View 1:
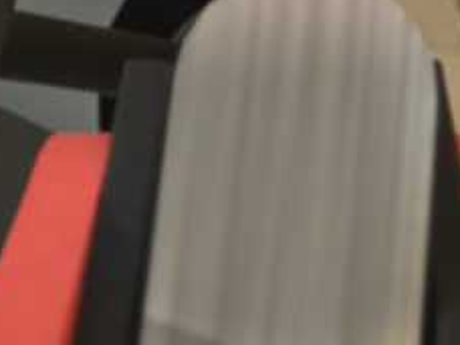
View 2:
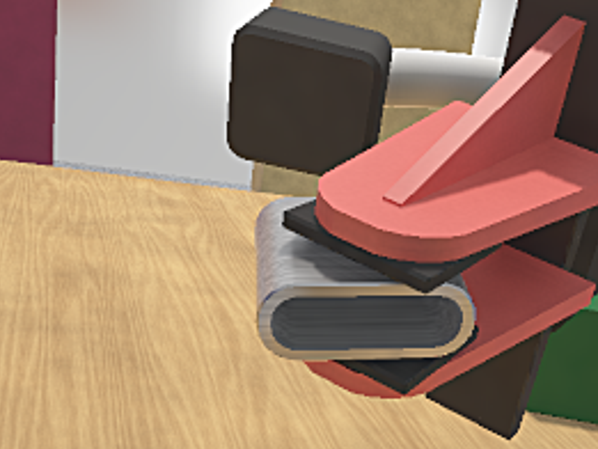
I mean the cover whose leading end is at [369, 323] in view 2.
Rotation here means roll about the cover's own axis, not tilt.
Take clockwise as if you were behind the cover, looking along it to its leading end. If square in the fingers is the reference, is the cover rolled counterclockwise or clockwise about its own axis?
Clockwise
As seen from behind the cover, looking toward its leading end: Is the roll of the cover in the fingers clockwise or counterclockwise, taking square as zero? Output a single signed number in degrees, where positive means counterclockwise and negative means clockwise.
-6
